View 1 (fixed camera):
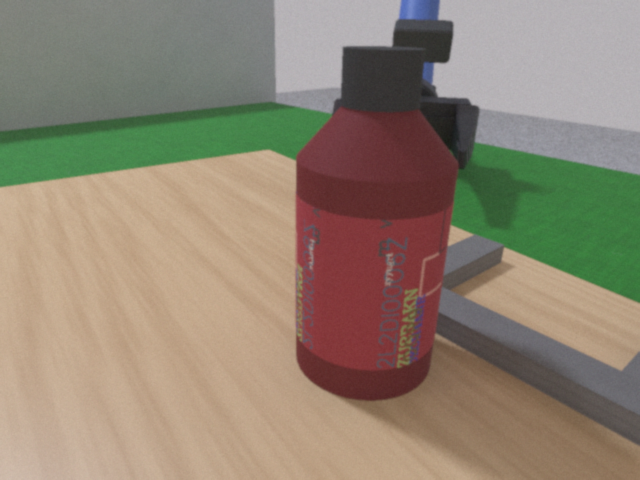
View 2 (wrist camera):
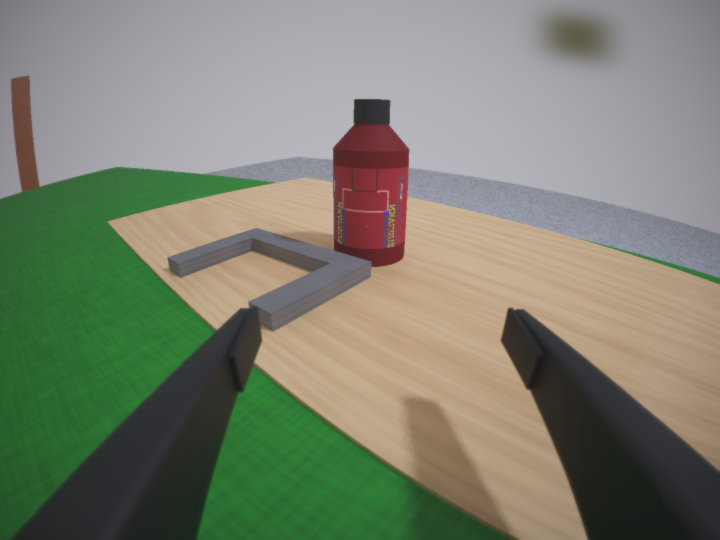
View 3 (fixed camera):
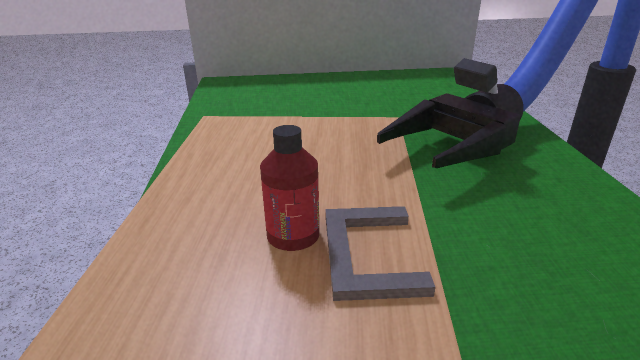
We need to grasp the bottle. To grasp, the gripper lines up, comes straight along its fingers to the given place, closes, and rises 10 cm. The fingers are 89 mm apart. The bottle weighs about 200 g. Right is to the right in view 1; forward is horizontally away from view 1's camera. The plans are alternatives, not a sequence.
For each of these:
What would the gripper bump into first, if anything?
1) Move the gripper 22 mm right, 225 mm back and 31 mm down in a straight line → The table
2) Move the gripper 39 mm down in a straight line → The table
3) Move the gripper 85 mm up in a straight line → Nothing
